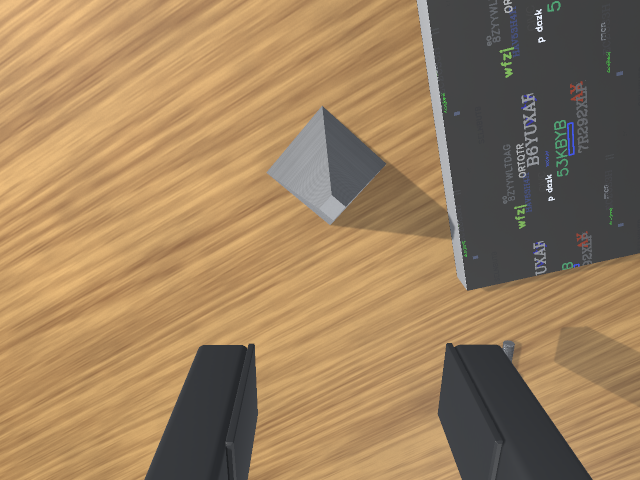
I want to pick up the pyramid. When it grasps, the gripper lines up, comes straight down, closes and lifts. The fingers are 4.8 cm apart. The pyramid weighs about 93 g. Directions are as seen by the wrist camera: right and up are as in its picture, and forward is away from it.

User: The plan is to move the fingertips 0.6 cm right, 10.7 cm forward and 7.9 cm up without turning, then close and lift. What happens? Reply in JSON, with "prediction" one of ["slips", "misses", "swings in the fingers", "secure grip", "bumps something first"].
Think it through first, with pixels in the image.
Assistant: Open fingertips: (298, 153) and (395, 154)
Their height above the table: 6.0 cm
Way in: clear.
The fingers overlap it by 2.3 cm from their tips.
They meet a corner or a slope.
That's too steep for friction to hold.
Answer: {"prediction": "slips"}
